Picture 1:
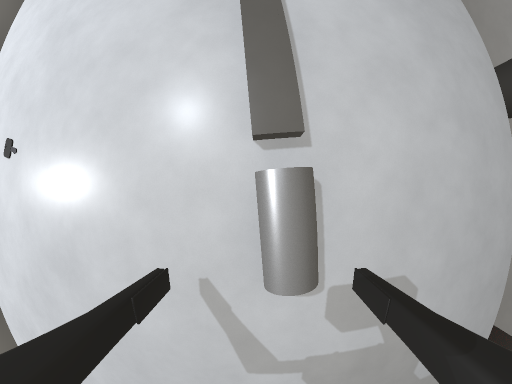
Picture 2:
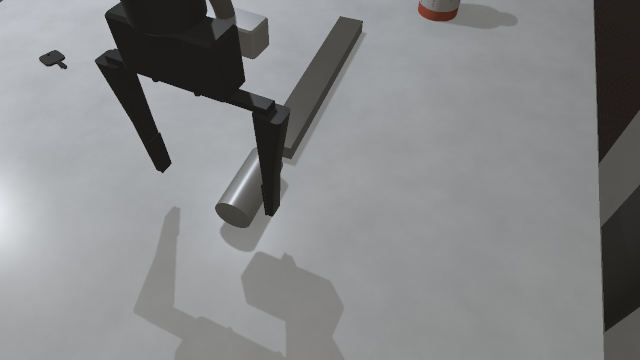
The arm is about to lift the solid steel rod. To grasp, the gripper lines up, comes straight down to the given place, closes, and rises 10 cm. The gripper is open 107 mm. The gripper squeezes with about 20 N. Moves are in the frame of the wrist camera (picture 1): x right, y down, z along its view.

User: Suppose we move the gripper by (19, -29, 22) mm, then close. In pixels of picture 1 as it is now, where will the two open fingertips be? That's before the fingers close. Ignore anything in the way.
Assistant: (207, 225) and (368, 223)

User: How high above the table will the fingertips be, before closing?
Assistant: 14 mm

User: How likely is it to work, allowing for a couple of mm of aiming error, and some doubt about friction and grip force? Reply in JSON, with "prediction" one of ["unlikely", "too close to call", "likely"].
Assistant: {"prediction": "likely"}

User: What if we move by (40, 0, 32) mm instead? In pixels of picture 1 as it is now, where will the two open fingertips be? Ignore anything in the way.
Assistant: (241, 265) and (383, 257)

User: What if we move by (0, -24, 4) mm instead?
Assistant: (168, 238) and (354, 238)

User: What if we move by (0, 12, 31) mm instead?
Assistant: (186, 278) and (334, 278)

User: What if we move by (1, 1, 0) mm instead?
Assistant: (170, 280) and (354, 280)

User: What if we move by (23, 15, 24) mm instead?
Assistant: (215, 288) and (365, 282)
